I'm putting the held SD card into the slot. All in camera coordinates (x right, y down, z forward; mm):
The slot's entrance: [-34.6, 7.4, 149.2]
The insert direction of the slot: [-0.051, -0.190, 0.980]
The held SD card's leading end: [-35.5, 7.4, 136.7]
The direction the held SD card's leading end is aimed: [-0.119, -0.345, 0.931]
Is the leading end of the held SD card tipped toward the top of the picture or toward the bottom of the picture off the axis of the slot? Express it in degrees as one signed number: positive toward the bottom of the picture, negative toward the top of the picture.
-9
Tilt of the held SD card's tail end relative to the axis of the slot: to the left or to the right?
right
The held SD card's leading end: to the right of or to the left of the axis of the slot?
left
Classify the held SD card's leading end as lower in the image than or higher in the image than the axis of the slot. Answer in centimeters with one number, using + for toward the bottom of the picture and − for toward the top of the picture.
-0.23
